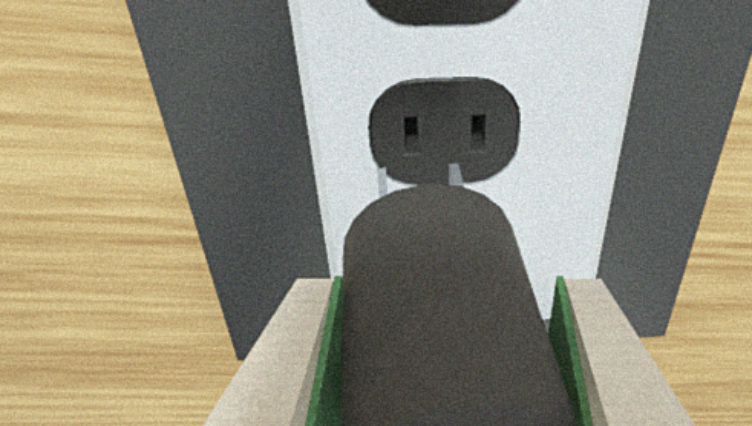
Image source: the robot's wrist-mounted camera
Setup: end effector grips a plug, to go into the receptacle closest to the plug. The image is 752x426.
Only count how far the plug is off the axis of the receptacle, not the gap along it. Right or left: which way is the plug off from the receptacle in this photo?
It's off to the left.

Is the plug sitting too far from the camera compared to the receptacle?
Yes

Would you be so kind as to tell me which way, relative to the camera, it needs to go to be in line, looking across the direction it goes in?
Toward the camera

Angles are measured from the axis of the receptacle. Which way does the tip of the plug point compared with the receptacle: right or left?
Left
